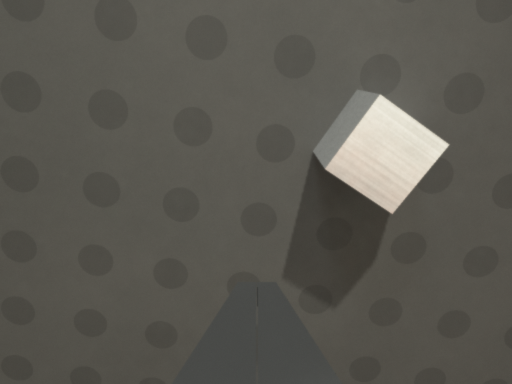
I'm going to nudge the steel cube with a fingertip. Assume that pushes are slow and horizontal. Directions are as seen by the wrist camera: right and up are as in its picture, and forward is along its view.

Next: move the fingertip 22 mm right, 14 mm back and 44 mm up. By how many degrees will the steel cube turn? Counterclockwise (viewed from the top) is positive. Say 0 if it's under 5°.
-27

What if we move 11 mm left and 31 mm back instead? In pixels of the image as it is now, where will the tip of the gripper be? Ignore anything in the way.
[214, 321]
